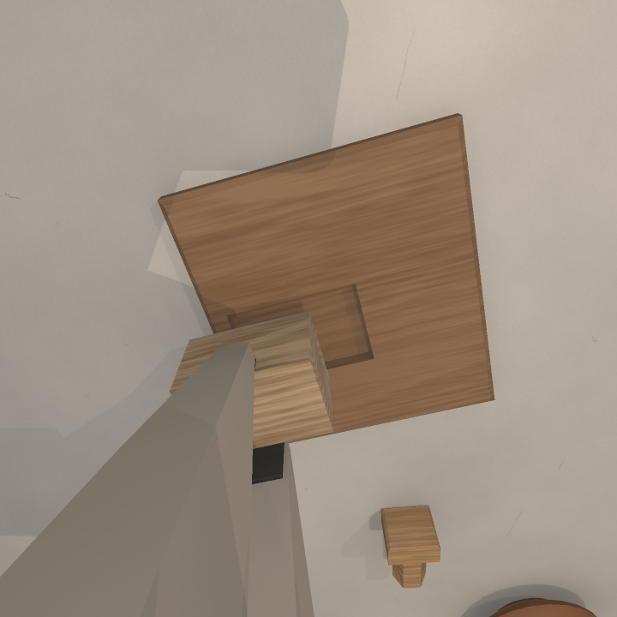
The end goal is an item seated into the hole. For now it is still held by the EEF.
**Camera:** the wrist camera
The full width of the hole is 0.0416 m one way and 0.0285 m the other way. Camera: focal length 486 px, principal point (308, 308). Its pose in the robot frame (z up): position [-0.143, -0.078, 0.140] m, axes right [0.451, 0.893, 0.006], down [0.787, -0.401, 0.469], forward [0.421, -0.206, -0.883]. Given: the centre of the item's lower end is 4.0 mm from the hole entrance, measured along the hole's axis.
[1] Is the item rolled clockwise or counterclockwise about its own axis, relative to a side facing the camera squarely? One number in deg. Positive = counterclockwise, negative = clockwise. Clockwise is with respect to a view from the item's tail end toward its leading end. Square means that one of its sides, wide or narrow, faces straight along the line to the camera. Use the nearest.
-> 24

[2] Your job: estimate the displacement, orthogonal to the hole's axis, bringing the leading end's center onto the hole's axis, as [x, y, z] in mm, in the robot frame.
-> [1.2, 14.2, 0.0]

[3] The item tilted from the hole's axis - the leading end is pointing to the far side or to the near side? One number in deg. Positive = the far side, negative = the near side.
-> -1

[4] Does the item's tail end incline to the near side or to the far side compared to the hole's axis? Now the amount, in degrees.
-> 1° to the far side

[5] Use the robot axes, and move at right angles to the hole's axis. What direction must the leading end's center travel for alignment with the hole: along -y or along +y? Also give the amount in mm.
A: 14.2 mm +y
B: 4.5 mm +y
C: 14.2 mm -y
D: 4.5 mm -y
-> A

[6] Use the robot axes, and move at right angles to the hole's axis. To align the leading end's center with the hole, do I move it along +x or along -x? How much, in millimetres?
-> 1.2 mm +x

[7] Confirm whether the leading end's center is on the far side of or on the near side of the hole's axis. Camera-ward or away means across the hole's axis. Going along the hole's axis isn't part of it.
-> far side

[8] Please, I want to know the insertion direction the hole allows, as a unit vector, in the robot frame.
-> [0.00, 0.00, -1.00]
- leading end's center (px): (260, 358)
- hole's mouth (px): (302, 337)
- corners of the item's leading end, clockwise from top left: (189, 339), (308, 310), (329, 376), (217, 401)
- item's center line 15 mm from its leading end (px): (257, 387)
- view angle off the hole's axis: 31°
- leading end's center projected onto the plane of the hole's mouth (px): (261, 351)
